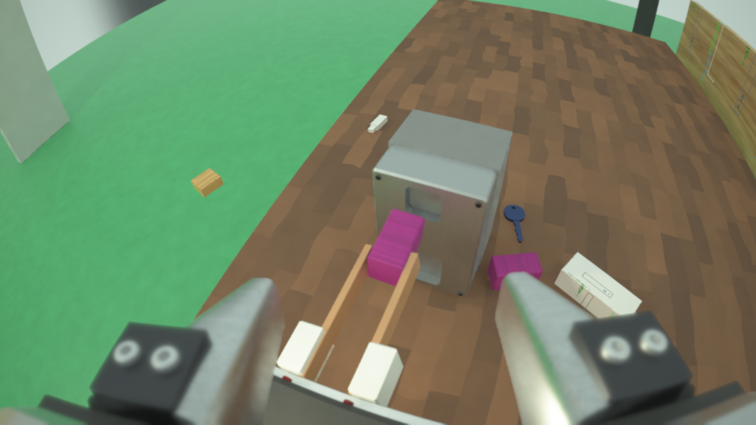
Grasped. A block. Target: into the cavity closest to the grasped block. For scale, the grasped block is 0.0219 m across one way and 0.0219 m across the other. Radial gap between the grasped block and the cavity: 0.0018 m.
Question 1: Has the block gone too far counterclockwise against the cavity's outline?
No
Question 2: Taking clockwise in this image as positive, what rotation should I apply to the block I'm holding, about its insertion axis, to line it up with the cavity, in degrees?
-3.9°
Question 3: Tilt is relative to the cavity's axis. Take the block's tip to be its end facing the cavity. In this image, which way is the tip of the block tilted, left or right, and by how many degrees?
Left, 3.4 degrees
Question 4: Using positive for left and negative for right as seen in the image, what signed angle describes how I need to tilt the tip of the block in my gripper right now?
-3.4°
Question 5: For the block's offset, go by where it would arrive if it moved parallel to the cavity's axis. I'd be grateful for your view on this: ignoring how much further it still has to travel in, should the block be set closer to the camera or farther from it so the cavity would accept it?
closer
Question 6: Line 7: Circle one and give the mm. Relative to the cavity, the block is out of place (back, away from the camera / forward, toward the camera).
Back, away from the camera, 3.8 mm
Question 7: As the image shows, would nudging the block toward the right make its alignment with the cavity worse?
No
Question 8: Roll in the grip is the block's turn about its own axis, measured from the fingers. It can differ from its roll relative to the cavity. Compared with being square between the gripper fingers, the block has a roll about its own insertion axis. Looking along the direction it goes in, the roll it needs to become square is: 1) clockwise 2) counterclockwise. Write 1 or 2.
2
